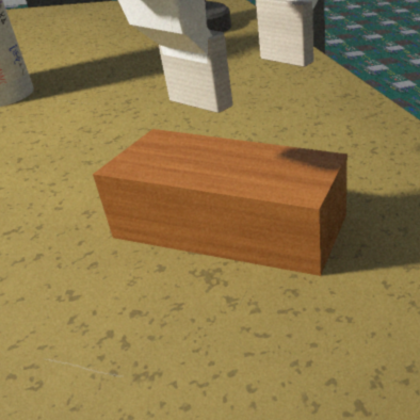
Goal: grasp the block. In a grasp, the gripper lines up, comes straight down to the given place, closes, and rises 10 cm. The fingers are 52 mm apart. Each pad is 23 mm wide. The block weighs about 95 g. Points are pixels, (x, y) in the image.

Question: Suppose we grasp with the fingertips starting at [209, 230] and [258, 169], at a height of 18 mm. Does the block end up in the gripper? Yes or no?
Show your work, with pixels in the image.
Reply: Way in: clear.
The fingers overlap it by 17 mm from their tips.
Width at the pads: 45 mm
Once gripped, the pads press on it head-on.
Weight: about 95 g
Center of mass: [229, 196], 4 mm horizontally from the middle of where it's gripped
The pads can hold that.
Answer: Yes
